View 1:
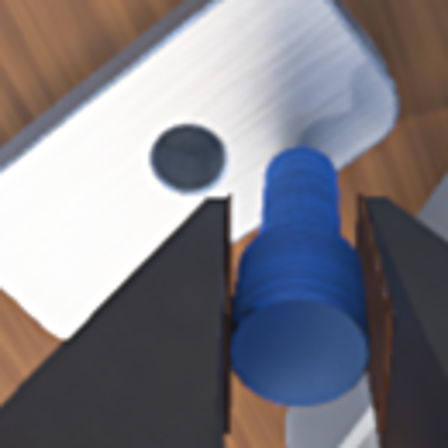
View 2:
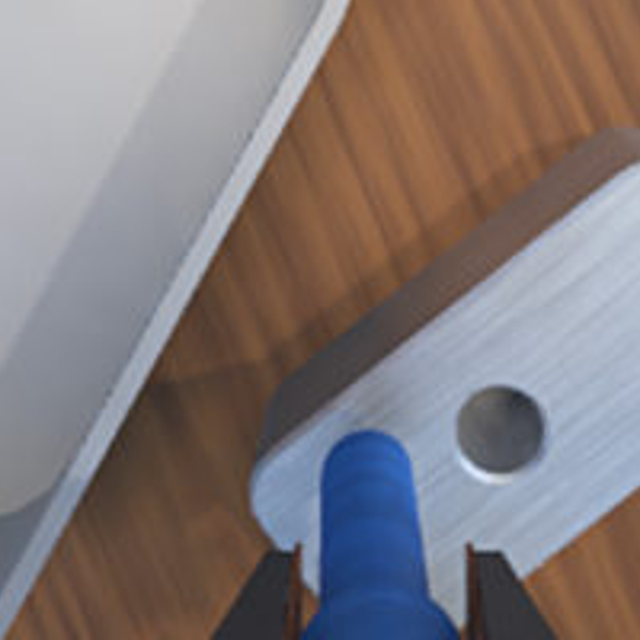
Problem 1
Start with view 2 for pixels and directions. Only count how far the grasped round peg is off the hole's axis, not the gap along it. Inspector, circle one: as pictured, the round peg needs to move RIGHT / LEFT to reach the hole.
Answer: Right
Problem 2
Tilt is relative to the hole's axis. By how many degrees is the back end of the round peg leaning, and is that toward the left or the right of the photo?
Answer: 4°, toward the right.
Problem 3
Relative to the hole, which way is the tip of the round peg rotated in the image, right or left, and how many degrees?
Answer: Left, 4 degrees
